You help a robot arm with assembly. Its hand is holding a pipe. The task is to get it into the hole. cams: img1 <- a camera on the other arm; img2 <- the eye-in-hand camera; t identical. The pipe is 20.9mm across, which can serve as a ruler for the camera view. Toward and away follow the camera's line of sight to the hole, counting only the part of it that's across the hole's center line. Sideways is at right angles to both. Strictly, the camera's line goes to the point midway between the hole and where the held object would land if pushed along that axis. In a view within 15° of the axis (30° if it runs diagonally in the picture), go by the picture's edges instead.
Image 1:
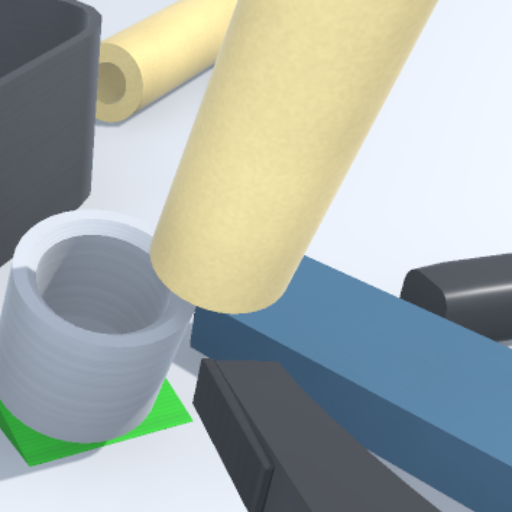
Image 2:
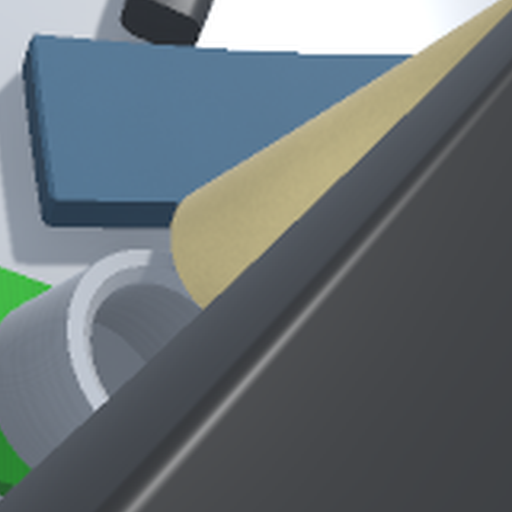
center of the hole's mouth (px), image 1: (105, 274)
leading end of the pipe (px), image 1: (219, 261)
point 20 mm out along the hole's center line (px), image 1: (137, 174)
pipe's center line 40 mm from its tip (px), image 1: (323, 23)
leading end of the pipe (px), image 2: (239, 260)
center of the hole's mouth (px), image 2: (172, 358)
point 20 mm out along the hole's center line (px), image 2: (260, 318)
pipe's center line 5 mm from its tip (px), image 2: (261, 249)
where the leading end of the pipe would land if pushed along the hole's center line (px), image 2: (216, 272)
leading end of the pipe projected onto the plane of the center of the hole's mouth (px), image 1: (207, 286)
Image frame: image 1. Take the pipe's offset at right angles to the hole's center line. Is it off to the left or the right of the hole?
right
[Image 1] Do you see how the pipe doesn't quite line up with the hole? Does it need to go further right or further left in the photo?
It needs to go further left.
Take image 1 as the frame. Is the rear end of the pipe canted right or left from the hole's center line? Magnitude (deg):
0 degrees
